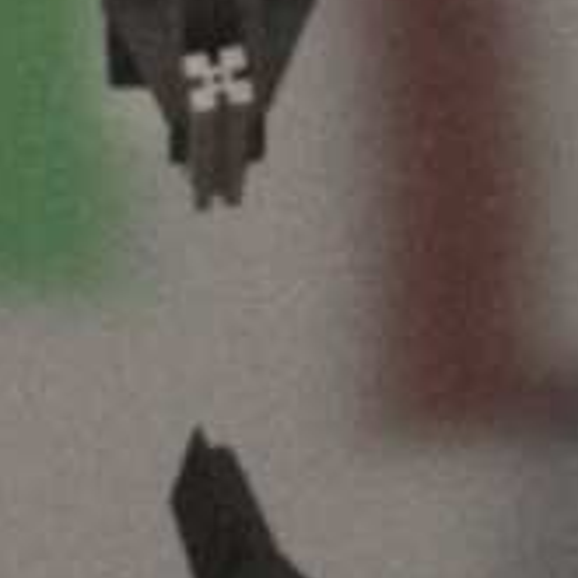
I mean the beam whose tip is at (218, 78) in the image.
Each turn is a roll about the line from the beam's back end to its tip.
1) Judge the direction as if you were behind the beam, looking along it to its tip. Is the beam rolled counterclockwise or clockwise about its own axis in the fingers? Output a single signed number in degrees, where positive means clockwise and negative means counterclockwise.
9
